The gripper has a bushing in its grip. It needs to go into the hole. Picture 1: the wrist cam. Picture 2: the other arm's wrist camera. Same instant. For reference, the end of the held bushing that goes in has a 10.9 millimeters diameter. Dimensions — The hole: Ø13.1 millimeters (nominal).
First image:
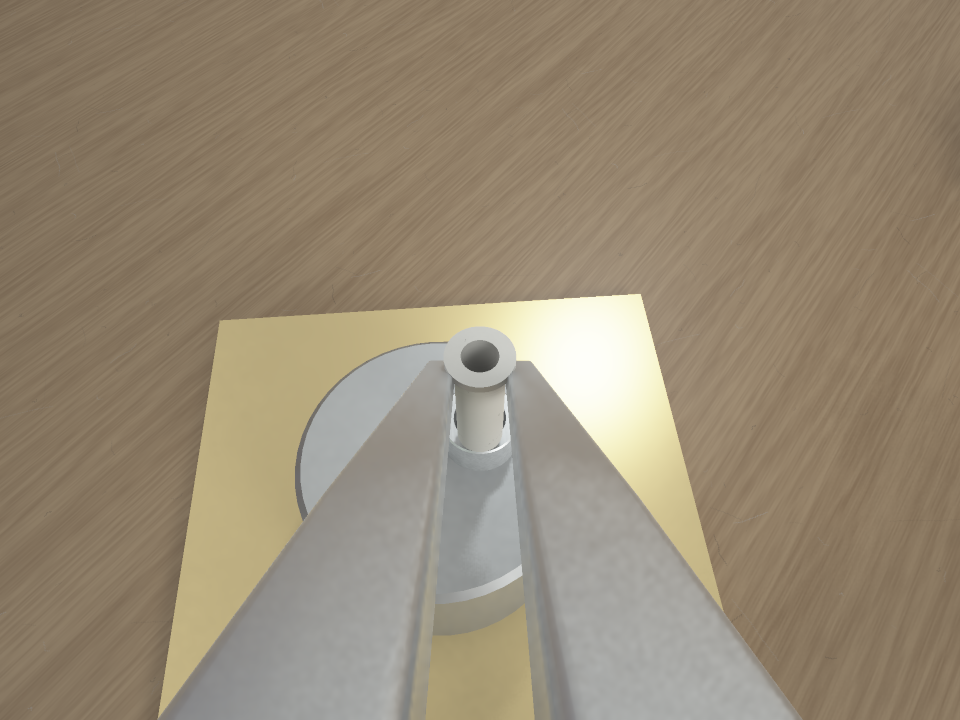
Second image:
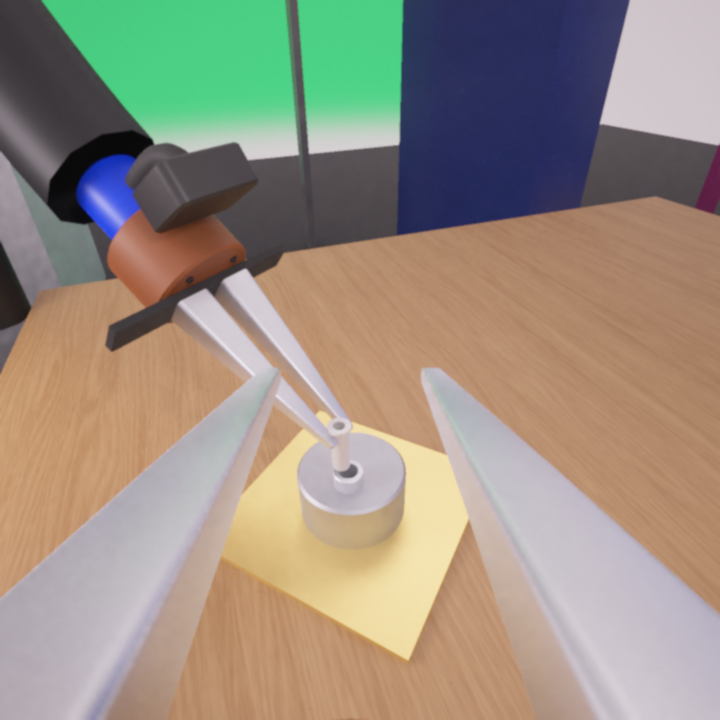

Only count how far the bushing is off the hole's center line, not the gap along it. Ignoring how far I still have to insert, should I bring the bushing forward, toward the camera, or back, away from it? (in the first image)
I should bring it back.

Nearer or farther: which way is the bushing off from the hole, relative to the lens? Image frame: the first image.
Nearer

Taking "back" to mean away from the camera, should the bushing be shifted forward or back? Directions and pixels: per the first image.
back
